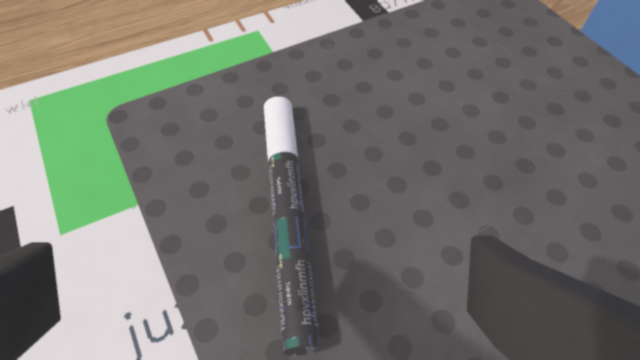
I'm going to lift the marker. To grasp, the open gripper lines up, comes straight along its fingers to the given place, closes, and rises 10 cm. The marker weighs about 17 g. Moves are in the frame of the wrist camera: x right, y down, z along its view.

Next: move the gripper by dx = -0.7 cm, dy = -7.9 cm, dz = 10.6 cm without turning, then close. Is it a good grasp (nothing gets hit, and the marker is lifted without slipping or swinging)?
No

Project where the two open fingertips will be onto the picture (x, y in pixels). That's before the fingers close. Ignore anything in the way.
(169, 68) and (383, 68)

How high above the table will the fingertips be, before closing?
5.3 cm

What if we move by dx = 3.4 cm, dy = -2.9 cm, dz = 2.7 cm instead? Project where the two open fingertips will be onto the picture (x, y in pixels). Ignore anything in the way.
(217, 168) and (548, 164)

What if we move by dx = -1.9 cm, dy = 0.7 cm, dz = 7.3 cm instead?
(114, 260) and (366, 256)

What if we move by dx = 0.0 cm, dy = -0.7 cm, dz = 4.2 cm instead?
(128, 235) and (429, 230)

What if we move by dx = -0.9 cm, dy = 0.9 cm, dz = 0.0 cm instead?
(20, 317) and (433, 309)

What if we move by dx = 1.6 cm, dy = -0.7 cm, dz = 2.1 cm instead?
(151, 244) and (497, 238)
